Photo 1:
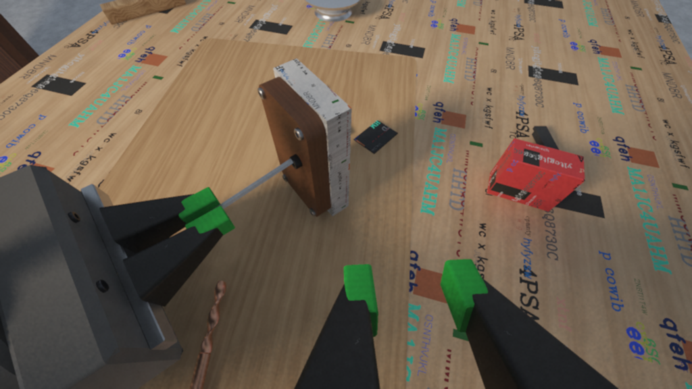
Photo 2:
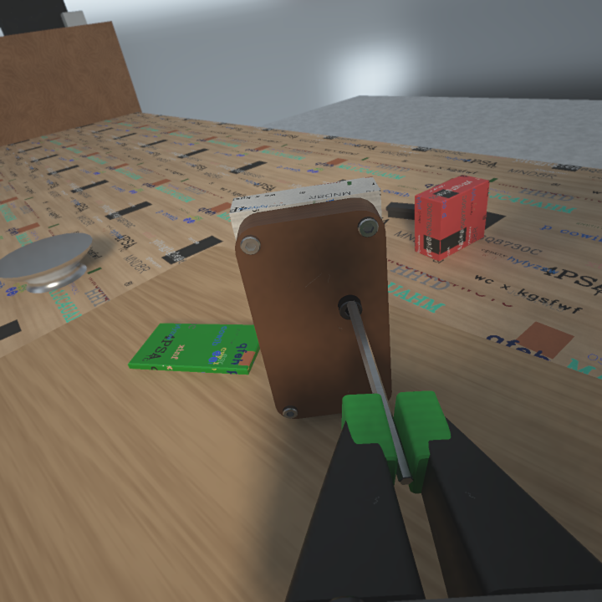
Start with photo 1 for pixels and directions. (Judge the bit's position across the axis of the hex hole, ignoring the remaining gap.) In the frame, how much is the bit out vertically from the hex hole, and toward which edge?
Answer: 1.5 mm, toward the top edge
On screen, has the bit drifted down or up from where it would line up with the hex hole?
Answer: Up
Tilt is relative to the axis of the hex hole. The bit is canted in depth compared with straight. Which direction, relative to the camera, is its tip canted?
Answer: Toward the camera
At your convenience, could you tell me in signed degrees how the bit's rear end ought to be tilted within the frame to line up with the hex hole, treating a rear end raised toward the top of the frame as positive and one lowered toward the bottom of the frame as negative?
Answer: +4°
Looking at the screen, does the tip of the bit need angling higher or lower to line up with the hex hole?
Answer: Lower
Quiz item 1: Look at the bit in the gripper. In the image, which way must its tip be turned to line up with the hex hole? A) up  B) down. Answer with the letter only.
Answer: B
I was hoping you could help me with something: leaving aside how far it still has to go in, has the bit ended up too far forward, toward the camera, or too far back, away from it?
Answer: forward
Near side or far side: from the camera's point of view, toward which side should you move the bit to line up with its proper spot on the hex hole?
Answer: Far side
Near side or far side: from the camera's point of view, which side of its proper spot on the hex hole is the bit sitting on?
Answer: Near side
